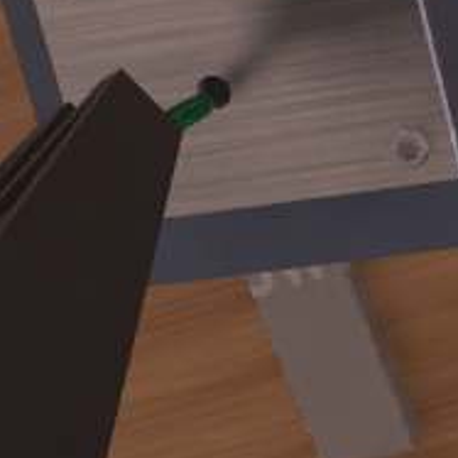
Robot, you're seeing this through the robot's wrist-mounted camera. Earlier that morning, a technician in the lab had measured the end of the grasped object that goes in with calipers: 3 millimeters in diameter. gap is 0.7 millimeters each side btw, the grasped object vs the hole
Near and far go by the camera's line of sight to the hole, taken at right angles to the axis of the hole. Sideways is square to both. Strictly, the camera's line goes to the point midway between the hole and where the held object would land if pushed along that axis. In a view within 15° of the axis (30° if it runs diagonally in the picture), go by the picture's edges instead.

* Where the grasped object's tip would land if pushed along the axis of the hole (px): (213, 95)
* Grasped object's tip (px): (201, 105)
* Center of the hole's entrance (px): (213, 92)
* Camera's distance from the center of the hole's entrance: 19.8 cm
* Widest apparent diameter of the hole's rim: 36 px
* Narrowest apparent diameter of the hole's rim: 31 px
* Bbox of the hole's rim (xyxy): [196, 75, 230, 109]
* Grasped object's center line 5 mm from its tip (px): (183, 115)

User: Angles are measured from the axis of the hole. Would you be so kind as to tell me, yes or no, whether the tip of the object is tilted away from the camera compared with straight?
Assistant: Yes

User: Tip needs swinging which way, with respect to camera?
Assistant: Toward the camera.
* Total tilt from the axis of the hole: 9°
